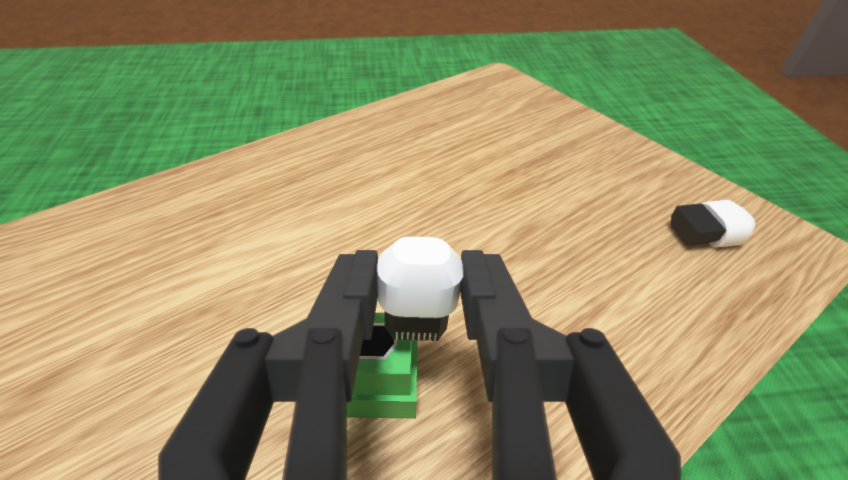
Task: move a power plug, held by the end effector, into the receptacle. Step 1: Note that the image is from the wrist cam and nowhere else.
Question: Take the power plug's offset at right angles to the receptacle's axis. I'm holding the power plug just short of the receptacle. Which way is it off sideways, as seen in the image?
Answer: Right.
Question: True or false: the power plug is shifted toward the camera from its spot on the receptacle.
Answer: True
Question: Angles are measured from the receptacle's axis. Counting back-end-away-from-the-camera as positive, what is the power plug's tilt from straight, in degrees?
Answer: 3 degrees
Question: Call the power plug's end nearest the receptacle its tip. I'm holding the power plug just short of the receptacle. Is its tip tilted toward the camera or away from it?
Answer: Toward the camera.
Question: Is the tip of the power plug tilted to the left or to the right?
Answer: The tip is tilted to the left.
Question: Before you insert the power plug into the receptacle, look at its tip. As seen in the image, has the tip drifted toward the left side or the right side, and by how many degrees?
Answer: The left side, 2 degrees
